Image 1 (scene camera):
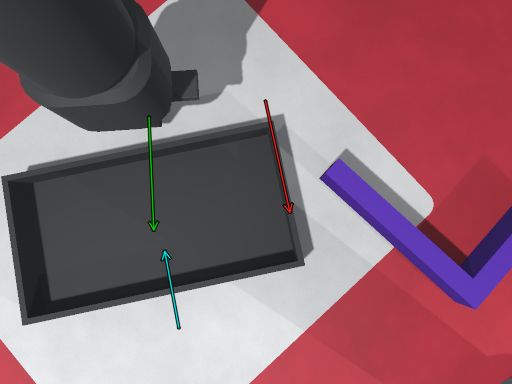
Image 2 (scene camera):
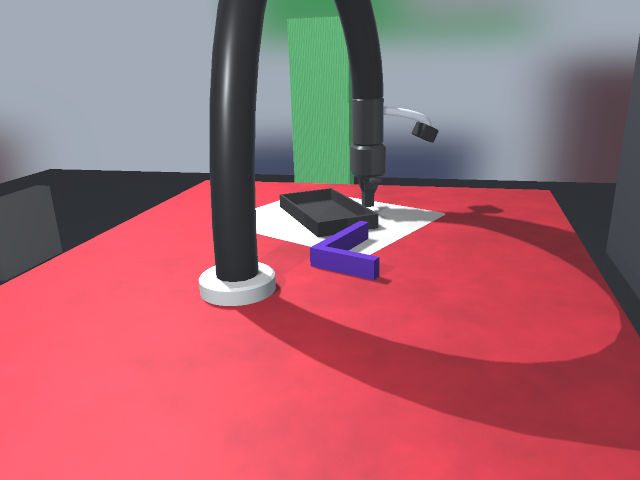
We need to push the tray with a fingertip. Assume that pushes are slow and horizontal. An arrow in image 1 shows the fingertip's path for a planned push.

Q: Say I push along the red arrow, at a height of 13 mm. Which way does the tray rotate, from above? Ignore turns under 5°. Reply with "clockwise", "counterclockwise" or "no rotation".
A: clockwise

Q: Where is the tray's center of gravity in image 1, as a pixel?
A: (157, 220)
